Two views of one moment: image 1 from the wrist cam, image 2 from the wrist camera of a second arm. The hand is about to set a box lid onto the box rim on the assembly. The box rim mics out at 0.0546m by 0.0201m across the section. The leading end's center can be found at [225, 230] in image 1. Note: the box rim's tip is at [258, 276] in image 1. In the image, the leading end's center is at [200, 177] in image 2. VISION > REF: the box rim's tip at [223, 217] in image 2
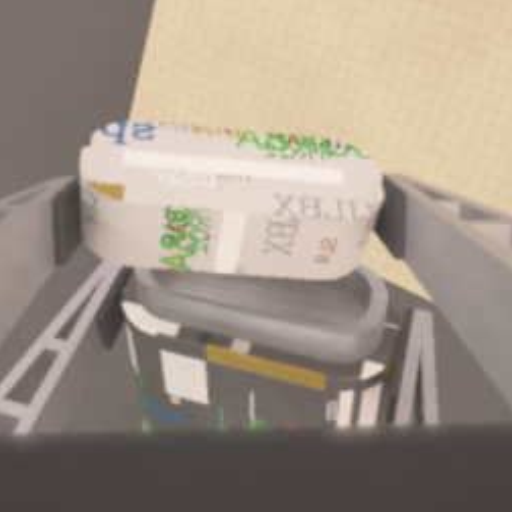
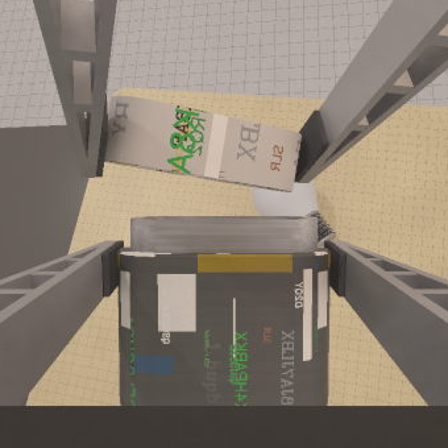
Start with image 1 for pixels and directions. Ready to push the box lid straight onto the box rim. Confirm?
Not yet. Swing the box lid's back end 9° left and 3° away from the camera, pivoting on its leading end. Turn it 19° clockwise, as seen from its back end. Move the box lid 7 mm right and 2 mm towards the camera. Then guide it straight on.
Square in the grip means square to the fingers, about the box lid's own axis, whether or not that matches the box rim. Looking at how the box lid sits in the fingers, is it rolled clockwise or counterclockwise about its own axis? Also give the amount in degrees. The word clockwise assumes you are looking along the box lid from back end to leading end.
0°
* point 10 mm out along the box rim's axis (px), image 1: [258, 242]
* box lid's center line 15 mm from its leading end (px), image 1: [234, 176]
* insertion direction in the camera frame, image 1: [0.00, 0.78, 0.62]
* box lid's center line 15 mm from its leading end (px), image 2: [208, 126]
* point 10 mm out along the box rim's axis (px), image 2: [223, 183]
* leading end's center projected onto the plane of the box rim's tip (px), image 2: [200, 217]
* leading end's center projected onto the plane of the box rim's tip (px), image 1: [226, 270]
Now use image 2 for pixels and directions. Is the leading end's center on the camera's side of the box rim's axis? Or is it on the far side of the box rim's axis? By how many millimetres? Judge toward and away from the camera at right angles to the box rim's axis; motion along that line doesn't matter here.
0 mm
